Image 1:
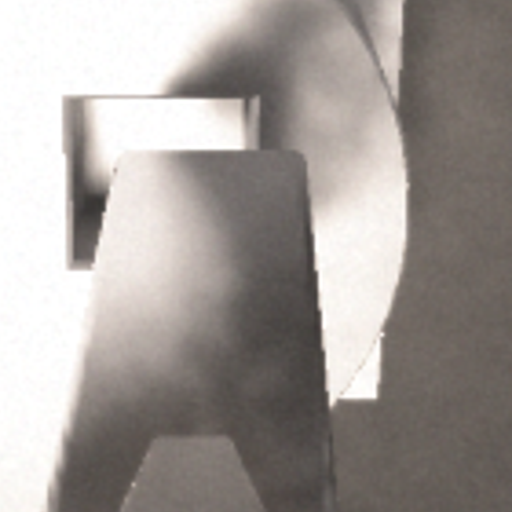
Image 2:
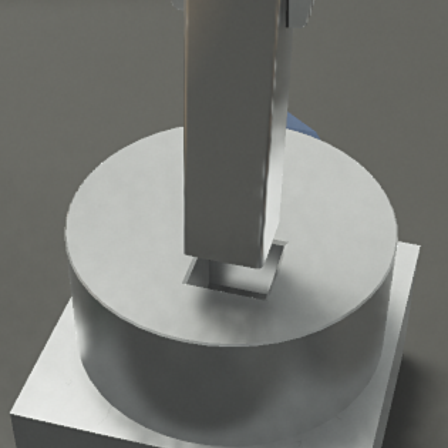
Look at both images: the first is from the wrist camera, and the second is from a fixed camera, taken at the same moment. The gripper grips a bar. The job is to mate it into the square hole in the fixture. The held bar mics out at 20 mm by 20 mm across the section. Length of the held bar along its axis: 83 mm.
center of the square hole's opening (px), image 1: (160, 185)
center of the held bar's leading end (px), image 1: (211, 236)
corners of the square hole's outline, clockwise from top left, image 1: (69, 101), (251, 101), (247, 265), (73, 264)
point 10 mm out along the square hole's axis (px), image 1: (159, 221)
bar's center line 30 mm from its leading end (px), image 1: (204, 377)
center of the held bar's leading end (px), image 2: (231, 236)
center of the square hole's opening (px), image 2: (236, 262)
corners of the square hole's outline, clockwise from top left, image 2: (208, 228), (284, 243), (265, 298), (185, 281)
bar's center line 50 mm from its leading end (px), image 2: (238, 60)
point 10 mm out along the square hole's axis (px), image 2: (236, 233)
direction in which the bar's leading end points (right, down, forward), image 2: [-0.05, 0.75, 0.66]
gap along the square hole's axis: 14.2 mm
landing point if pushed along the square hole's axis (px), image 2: (231, 277)
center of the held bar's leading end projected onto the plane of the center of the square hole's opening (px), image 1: (209, 183)
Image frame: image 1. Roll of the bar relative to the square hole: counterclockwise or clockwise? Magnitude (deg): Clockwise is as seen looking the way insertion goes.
counterclockwise, 1.1 degrees
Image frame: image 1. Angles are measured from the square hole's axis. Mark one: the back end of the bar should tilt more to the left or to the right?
right
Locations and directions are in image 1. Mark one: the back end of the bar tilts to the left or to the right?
left
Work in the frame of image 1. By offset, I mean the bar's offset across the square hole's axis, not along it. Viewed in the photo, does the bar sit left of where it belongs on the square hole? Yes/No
No
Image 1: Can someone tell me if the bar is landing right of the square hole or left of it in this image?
It's landing right of it.
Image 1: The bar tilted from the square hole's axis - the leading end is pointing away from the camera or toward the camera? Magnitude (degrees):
away, 0.7 degrees
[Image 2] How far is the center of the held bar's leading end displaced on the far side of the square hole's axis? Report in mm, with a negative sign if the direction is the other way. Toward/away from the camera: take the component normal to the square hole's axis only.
-5.5
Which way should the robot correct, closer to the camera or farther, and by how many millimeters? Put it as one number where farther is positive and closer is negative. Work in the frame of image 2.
+5.5 mm
